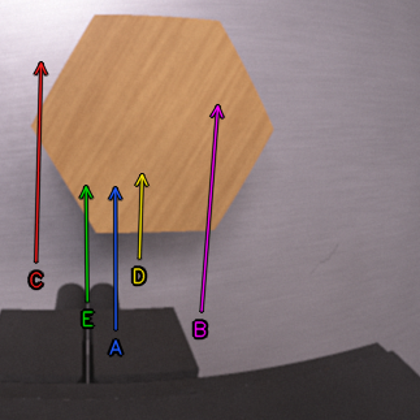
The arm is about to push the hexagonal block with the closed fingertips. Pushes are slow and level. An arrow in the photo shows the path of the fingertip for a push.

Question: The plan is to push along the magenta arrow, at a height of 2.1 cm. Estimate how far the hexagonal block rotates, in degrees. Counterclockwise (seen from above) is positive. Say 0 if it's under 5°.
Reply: 30
